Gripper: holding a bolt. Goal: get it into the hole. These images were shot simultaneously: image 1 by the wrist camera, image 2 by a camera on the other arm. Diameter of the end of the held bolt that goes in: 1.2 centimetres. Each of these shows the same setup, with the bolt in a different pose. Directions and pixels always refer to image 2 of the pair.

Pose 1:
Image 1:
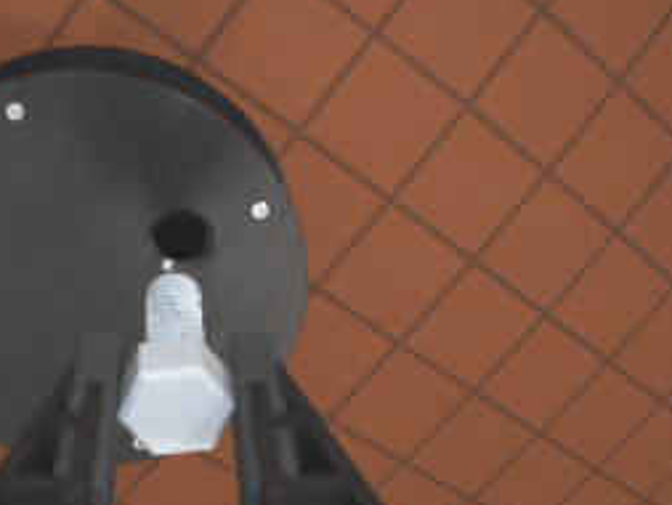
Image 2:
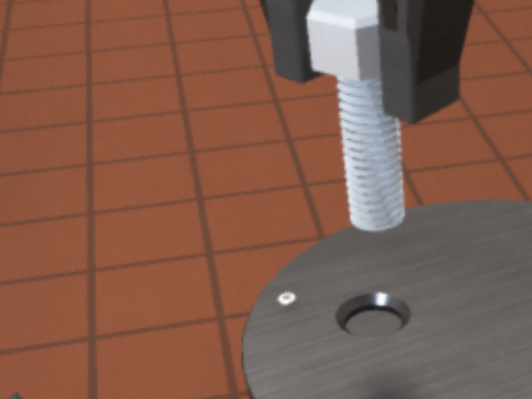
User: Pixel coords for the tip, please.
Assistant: (377, 218)

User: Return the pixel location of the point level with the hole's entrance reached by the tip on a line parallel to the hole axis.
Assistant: (383, 314)

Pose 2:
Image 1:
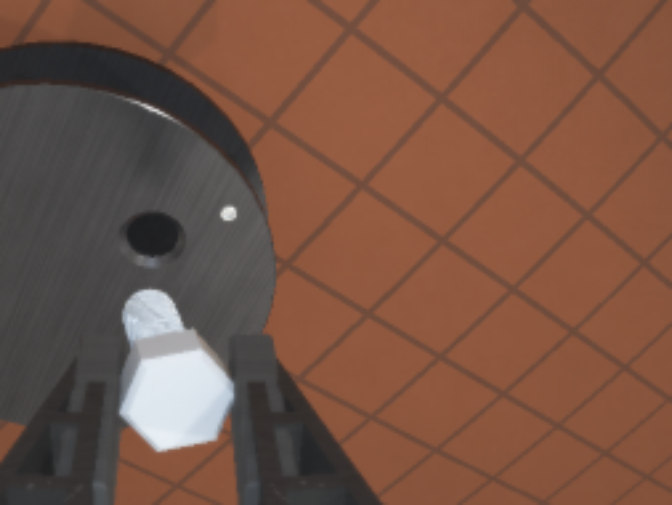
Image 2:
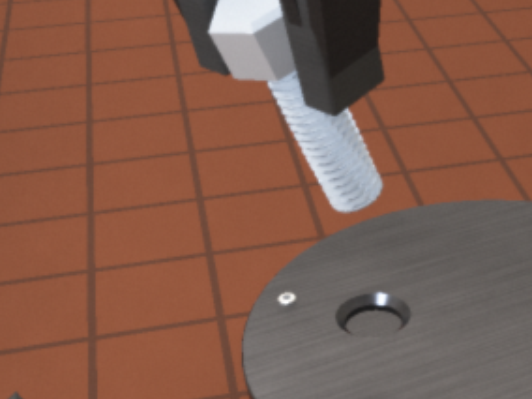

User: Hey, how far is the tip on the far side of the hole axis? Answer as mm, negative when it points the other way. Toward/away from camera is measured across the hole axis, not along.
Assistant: -1.4

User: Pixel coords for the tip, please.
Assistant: (357, 194)

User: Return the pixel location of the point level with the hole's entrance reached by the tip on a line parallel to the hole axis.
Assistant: (366, 318)

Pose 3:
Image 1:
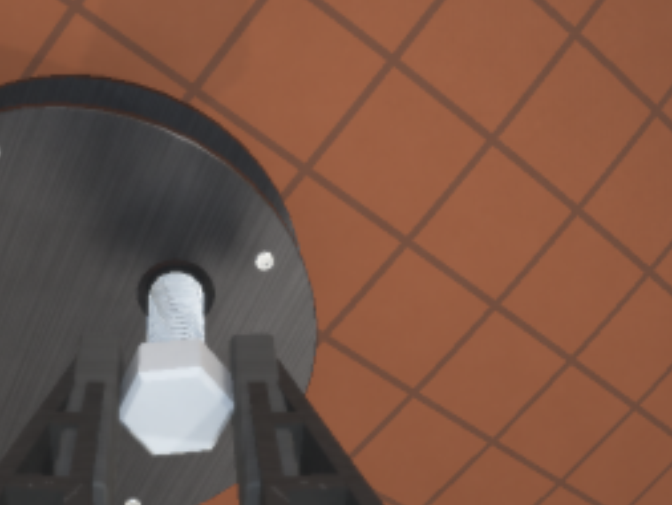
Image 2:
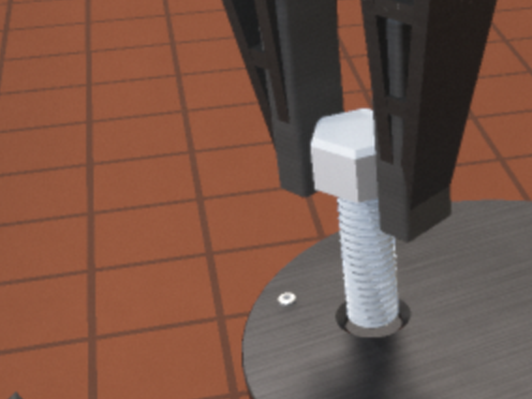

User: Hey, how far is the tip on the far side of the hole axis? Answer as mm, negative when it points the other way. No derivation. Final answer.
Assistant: 0.0

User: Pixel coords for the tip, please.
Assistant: (373, 314)

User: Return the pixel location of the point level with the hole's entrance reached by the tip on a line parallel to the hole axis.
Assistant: (373, 314)

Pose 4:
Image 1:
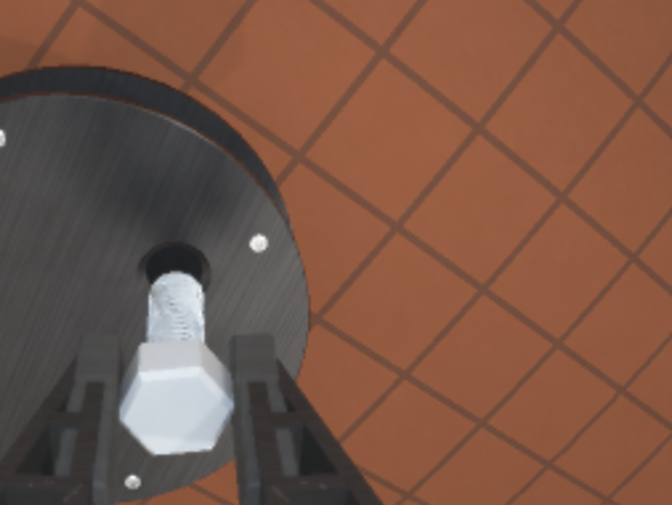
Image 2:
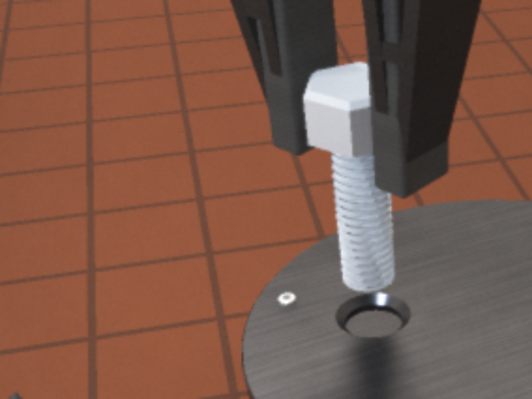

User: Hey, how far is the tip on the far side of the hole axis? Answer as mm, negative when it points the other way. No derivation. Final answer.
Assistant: 0.2

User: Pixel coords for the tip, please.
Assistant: (368, 278)

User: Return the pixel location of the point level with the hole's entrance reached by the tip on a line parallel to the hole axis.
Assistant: (371, 314)
